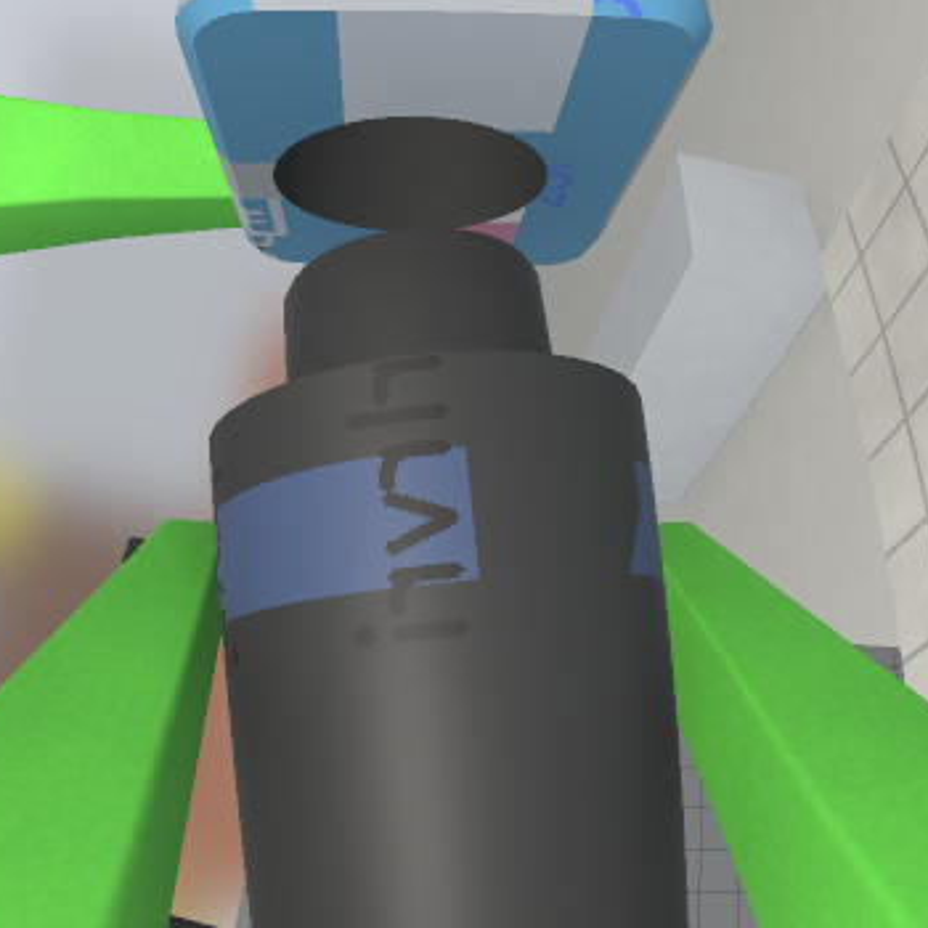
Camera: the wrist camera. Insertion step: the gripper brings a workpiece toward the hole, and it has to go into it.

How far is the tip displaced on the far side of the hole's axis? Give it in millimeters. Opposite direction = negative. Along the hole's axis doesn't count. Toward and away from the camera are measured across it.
+3.9

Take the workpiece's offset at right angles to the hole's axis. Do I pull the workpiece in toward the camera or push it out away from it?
Pull it in toward the camera, 3.9 mm.

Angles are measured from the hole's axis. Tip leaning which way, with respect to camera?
Away from the camera.

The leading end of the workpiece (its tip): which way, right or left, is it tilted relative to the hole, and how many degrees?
Left, 6°

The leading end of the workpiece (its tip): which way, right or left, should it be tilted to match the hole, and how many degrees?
Right, 6°

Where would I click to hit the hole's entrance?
[410, 181]

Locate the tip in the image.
[411, 290]

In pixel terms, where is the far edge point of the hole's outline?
[410, 231]

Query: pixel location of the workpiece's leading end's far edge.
[412, 340]

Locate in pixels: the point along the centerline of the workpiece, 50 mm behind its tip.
[460, 800]

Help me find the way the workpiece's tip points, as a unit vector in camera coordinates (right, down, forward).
[-0.06, -0.87, 0.49]

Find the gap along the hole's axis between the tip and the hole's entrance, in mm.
10.5 mm

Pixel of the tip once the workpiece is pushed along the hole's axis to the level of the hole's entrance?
[411, 196]

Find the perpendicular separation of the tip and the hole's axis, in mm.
3.9 mm
